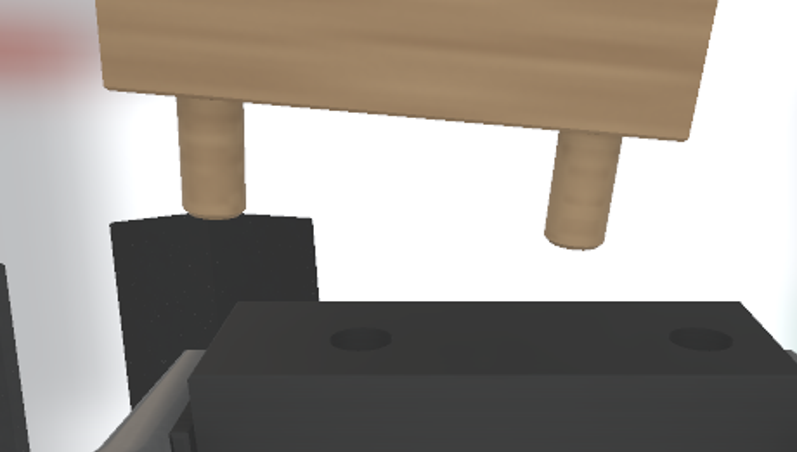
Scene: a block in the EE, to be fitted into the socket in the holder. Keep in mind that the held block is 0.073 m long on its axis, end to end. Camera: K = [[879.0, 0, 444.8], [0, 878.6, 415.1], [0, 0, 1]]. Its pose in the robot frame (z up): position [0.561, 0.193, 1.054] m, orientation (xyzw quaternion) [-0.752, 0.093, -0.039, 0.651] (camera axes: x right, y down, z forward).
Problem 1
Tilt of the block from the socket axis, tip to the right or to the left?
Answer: left
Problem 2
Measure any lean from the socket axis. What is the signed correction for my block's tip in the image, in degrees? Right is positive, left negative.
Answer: 5°
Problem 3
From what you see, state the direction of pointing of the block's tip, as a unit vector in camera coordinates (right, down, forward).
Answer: [-0.09, 0.87, 0.48]
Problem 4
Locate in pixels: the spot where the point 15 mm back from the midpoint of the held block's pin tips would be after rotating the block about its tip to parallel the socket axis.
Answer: (391, 86)
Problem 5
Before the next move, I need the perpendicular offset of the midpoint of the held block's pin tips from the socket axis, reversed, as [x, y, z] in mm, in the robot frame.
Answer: [15.4, -3.4, -1.1]
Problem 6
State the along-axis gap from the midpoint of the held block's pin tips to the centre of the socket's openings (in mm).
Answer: 13.3
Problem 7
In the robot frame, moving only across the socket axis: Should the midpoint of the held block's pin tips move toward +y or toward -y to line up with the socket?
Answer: -y
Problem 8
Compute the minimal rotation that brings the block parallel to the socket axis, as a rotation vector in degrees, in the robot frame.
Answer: [-3, -4, -1]
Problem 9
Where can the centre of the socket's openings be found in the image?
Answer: (530, 338)
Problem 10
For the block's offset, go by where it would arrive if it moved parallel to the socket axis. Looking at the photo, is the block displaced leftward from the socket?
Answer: Yes
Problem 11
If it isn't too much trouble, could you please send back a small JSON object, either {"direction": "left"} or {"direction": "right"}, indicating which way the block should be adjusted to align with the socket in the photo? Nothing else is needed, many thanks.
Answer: {"direction": "right"}
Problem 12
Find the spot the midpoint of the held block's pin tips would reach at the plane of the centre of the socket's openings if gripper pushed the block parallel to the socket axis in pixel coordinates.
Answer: (398, 337)
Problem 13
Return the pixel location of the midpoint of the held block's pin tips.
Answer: (395, 227)
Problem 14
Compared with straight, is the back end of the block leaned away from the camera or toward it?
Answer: Toward the camera
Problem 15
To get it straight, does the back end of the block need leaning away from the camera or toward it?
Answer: Away from the camera
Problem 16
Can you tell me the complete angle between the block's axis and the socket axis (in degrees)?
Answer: 6
